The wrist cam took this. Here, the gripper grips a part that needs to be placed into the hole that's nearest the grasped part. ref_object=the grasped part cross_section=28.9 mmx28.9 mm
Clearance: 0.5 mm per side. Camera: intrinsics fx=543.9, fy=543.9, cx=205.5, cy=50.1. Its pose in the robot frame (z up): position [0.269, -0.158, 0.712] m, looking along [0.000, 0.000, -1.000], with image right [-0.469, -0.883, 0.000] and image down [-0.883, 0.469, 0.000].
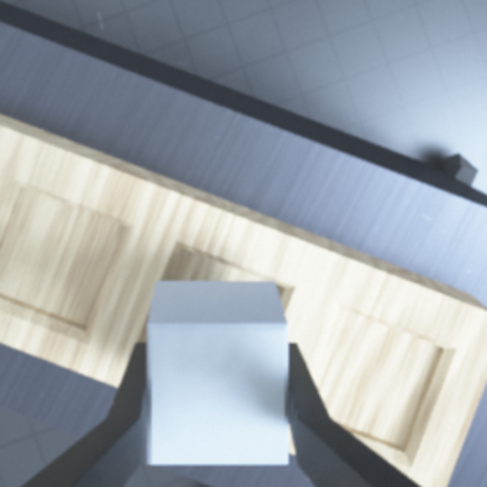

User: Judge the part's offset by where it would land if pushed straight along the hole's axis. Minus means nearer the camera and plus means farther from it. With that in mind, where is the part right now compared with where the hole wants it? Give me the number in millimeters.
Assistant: -1.2 mm
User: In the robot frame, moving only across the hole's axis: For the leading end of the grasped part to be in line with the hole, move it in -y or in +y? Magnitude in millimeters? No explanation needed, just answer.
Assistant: +y, 1.0 mm
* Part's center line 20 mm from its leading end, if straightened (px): [217, 388]
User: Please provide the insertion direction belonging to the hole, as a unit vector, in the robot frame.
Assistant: [0.00, 0.00, -1.00]
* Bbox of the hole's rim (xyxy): [139, 250, 286, 396]
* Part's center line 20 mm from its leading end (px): [217, 389]
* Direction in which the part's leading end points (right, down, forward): [-0.01, 0.00, 1.00]
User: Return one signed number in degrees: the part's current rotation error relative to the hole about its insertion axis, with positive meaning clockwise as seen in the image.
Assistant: -20.9
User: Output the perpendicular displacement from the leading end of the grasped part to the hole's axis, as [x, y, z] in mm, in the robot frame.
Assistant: [-0.9, 1.0, 0.0]
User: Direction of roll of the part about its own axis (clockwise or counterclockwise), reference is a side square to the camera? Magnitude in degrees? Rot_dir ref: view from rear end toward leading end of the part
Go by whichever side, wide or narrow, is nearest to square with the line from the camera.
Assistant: Clockwise, 2.4°
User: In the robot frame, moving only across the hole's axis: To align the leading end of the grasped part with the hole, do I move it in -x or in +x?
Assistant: -x
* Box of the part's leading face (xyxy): [160, 282, 270, 393]
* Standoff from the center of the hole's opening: 9.6 mm
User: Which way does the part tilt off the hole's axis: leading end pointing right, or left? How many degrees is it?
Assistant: Left, 0.3°
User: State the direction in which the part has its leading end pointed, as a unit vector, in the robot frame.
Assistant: [0.00, 0.00, -1.00]
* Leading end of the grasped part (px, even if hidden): [215, 338]
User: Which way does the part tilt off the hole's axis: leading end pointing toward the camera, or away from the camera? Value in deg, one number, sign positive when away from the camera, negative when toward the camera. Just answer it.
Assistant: -0.1
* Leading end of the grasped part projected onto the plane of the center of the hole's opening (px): [214, 318]
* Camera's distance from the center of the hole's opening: 16.0 cm
